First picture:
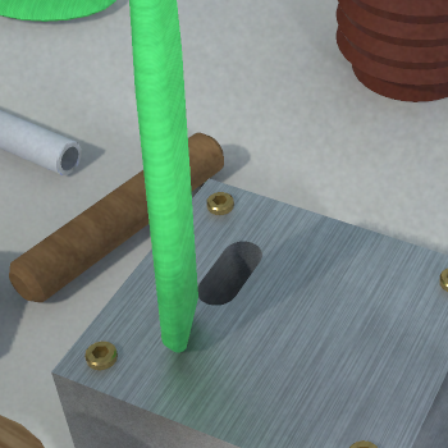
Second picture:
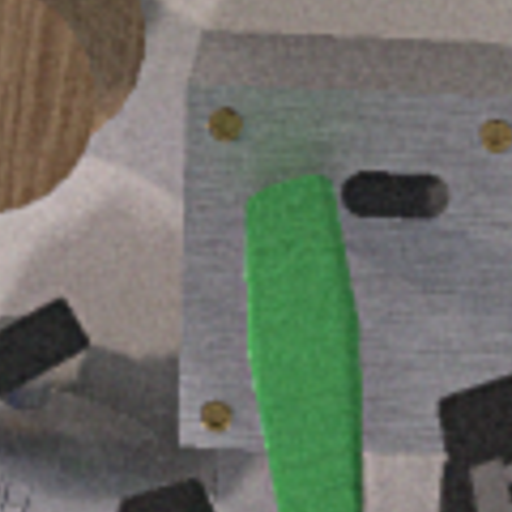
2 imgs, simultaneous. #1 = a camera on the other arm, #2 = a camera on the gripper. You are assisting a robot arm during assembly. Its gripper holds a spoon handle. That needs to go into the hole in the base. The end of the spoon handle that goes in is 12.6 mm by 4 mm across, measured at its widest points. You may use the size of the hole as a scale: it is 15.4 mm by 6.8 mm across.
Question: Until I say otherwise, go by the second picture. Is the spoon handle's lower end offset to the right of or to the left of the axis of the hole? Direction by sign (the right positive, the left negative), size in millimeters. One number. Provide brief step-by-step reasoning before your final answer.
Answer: Leading end at (288, 189), hole at (395, 195)
Gap along the axis ≈ 0.3 mm
Pushed straight in, it lands at (288, 188)
Its miss has a component of 105.7 px to the left
Scale that way ≈ 7.16 px/mm
Offset = 105.7 / 7.16 = 14.8 mm
Answer: -14.8
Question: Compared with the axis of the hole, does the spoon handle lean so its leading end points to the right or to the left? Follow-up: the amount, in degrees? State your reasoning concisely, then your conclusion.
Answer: Leading end at (288, 189)
50 mm back along its center line: (303, 338)
If it were straight, that would be at (289, 323)
The difference has a component of 12.9 px to the right
At about 9.21 px/mm, that's 12.9 / 9.21 = 1.4 mm
Its rear end leans asin(1.4 / 50) = 2° that way, so its leading end points to the left
Answer: left, 2 degrees
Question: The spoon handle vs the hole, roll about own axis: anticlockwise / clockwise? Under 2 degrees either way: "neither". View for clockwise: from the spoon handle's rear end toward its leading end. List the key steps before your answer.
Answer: Across its leading end, its midline runs from (262, 197) to (314, 181)
Matched to the hole, that would run from (261, 188) to (315, 189)
So it's rolled about 20° anticlockwise
Answer: anticlockwise
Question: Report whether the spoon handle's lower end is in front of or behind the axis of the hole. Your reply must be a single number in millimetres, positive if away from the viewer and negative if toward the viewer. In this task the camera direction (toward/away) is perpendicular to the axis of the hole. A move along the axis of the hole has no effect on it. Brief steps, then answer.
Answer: The second picture: leading end at (288, 189), hole at (395, 195)
The first picture: leading end at (181, 334), hole at (230, 272)
Let g be the gap along the axis, d the offset away from the second picture's camera, and s the offset to the right in the second picture
s ≈ -14.7 mm
In the second picture it looks -4.2 mm out along the axis: 0.3 g + 0.95 d + 0.11 s = -4.2
In the first picture it looks -8.9 mm out along the axis: 0.68 g - 0.29 d + 0.67 s = -8.9
Solving: g = 0.2 mm, d = -2.8 mm
Answer: -2.8
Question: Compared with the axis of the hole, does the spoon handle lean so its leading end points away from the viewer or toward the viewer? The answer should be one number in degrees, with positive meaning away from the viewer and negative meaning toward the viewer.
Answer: -2
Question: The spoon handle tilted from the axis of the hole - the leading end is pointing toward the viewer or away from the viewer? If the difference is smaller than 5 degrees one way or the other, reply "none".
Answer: none
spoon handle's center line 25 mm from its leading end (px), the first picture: (172, 218)
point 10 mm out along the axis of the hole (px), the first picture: (225, 230)
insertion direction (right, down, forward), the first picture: [-0.01, 0.71, 0.71]
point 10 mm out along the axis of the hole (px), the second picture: (400, 217)
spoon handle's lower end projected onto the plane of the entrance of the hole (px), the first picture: (182, 335)
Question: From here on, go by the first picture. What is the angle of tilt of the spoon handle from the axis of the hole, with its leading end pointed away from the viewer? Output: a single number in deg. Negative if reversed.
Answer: 0
